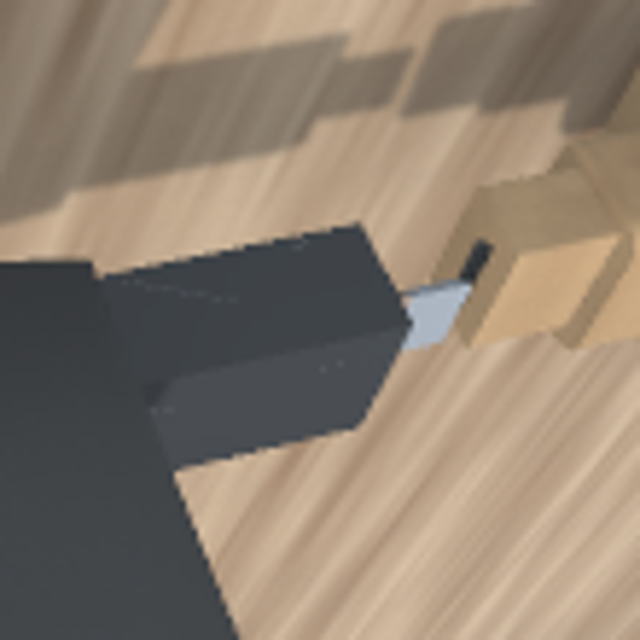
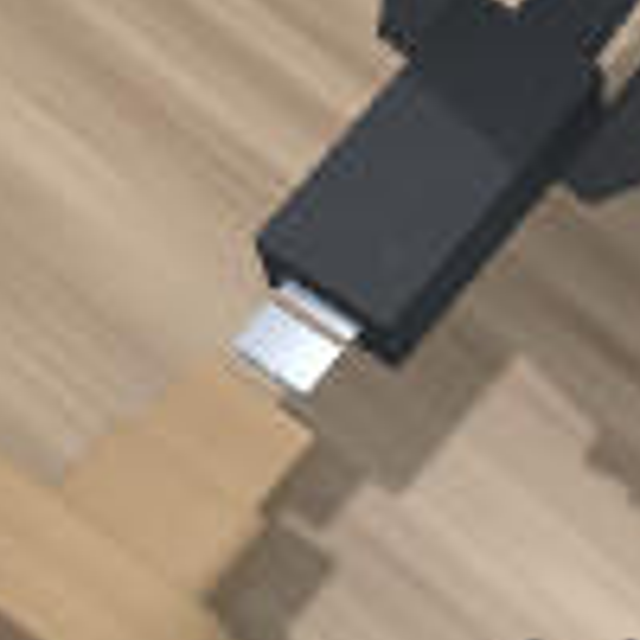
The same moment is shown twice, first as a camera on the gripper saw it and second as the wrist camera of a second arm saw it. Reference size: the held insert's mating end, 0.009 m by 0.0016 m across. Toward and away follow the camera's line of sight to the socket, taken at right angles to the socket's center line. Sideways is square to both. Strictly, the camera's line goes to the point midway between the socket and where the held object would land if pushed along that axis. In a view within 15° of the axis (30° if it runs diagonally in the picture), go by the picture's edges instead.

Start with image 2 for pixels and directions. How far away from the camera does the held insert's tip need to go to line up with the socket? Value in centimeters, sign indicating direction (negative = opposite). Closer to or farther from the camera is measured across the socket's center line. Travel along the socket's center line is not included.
+0.17

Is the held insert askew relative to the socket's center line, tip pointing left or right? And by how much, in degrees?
0°

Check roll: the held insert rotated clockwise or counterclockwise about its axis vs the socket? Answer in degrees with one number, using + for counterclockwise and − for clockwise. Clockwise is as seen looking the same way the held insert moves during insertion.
0

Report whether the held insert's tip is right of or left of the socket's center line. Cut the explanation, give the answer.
Left

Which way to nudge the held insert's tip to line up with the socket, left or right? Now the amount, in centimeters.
0.18 cm right

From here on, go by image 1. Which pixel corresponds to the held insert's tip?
(453, 305)

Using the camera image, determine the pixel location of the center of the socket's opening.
(472, 268)

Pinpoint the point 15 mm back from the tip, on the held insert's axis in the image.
(290, 341)

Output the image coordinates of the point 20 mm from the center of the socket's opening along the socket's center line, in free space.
(256, 315)

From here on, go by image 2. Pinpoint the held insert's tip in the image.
(269, 372)

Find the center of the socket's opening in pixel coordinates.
(262, 409)

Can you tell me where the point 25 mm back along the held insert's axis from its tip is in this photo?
(430, 183)

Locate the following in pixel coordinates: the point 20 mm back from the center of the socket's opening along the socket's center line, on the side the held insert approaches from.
(391, 257)

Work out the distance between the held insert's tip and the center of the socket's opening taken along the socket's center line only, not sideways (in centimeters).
0.27

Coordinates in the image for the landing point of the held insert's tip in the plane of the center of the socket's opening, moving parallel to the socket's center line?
(250, 393)

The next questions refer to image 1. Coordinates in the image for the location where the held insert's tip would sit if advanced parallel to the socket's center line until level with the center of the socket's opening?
(481, 299)
